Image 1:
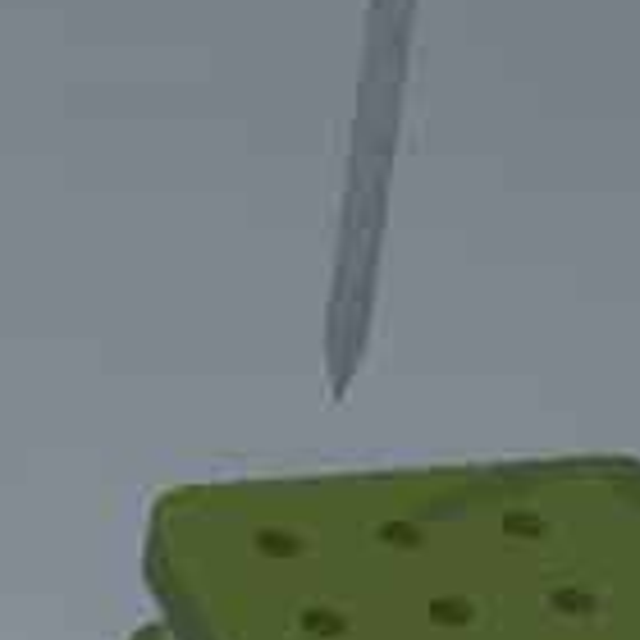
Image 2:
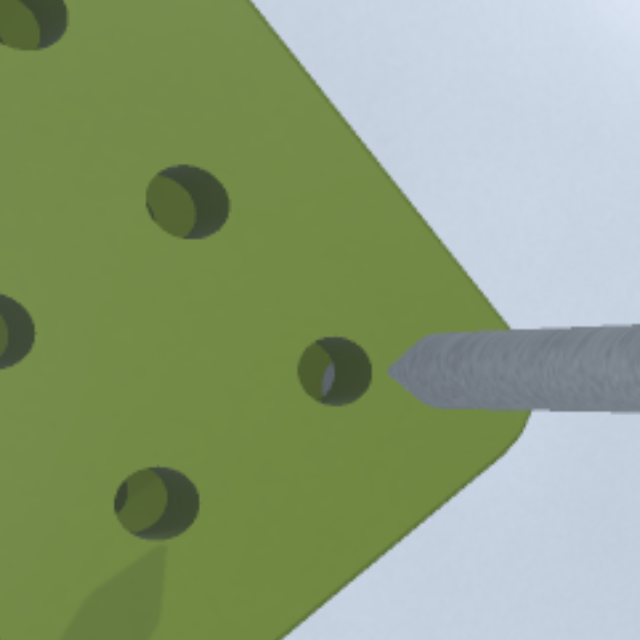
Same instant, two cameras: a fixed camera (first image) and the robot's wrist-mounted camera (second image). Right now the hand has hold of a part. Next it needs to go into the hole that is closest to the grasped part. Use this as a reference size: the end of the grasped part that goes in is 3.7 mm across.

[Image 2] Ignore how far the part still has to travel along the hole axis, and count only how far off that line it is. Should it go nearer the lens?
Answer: No
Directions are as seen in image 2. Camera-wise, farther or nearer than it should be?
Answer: Nearer
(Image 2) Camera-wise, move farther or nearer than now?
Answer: Farther
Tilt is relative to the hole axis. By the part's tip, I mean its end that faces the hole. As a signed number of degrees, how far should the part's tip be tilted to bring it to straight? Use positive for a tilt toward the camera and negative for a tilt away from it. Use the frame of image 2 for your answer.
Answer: -3°
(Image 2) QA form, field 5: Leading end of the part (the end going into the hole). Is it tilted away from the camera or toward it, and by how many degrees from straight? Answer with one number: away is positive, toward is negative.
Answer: -3°
